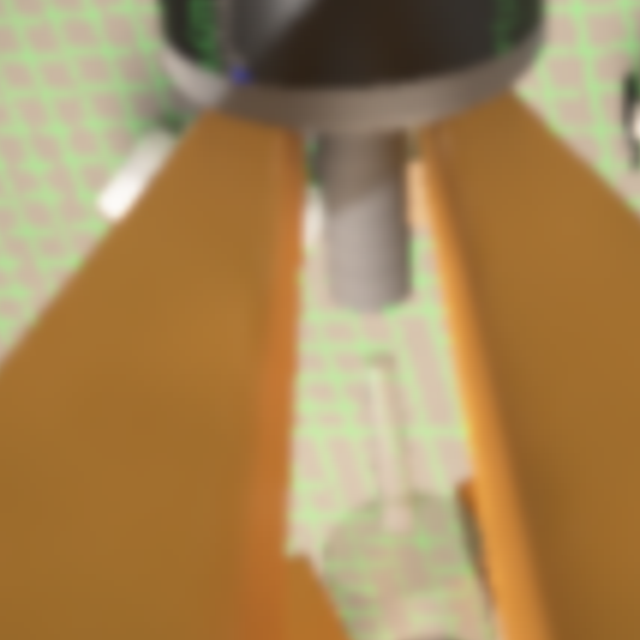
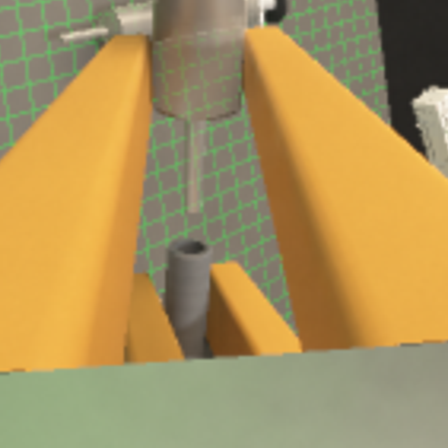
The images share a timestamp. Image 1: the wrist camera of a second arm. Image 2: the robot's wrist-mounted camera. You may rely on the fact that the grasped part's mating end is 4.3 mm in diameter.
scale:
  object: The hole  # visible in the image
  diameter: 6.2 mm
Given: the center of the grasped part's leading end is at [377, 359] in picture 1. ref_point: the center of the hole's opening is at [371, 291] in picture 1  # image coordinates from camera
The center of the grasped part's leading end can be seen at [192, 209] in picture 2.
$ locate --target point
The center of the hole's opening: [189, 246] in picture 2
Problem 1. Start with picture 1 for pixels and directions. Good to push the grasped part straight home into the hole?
No. Swing the grasped part's back end 4° left and 5° away from the camera, pivoting on its leading end. Then slide it straight in.
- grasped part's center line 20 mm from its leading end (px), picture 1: [400, 520]
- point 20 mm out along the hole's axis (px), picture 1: [380, 449]
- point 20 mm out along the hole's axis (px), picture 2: [197, 151]
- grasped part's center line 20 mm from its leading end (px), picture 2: [195, 116]
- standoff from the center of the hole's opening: 8.2 mm
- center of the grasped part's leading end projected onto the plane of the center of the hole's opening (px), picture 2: [189, 247]
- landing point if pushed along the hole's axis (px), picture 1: [373, 293]
